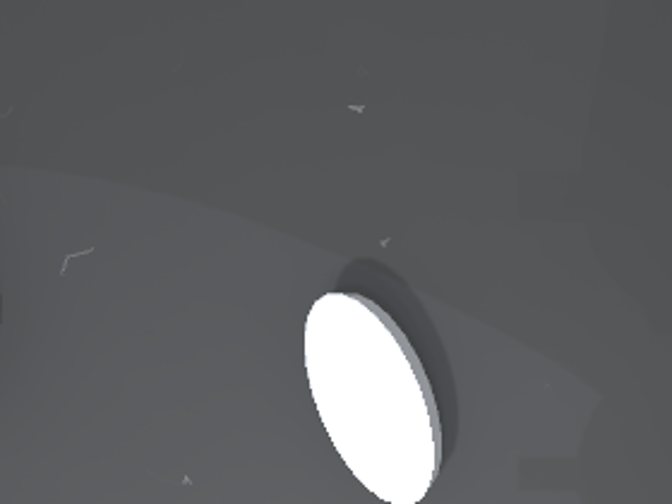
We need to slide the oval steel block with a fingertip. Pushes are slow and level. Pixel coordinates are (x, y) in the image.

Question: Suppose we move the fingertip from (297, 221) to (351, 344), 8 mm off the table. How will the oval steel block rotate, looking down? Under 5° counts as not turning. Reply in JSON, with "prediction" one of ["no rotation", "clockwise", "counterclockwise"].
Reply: {"prediction": "no rotation"}
